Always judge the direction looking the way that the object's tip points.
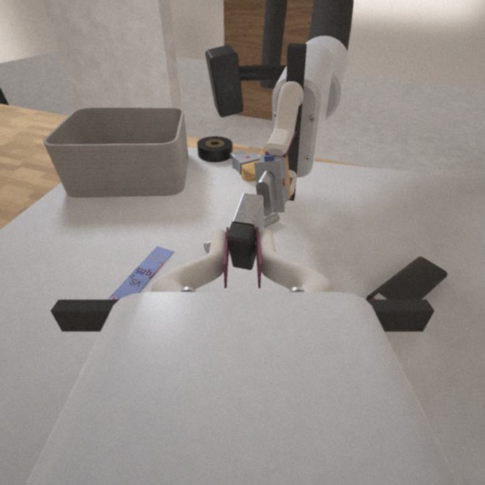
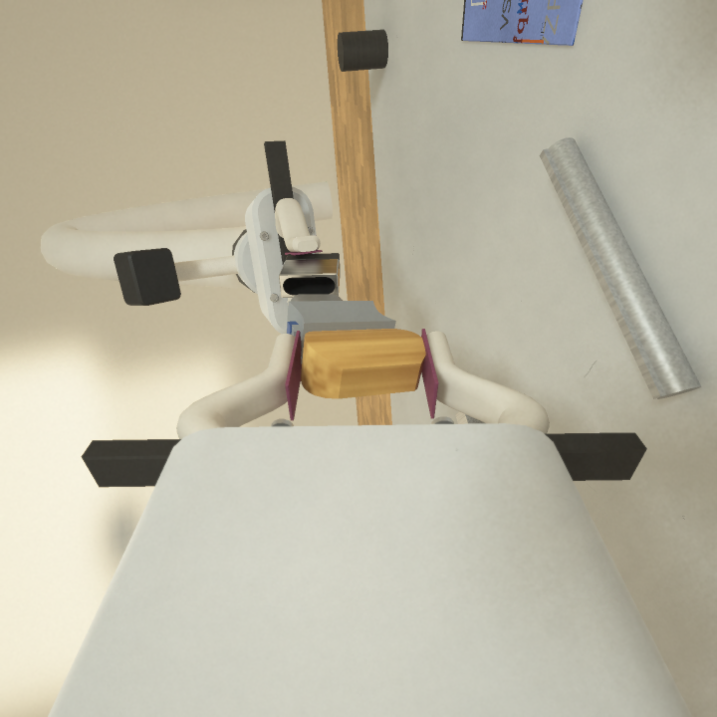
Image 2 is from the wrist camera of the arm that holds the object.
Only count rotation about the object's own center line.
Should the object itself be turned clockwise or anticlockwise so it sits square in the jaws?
Anticlockwise
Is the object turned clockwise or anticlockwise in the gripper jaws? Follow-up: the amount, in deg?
10 degrees clockwise
